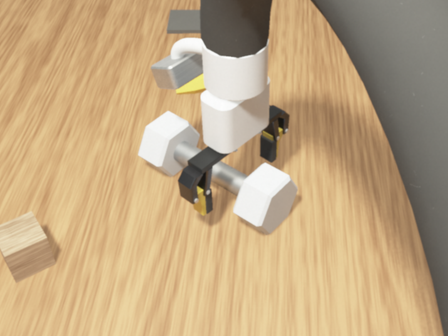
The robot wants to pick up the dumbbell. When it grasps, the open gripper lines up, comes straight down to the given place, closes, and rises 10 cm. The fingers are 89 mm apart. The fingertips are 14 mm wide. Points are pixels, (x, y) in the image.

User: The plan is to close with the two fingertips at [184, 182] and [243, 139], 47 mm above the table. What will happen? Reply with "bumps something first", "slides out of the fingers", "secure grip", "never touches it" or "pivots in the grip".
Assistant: never touches it
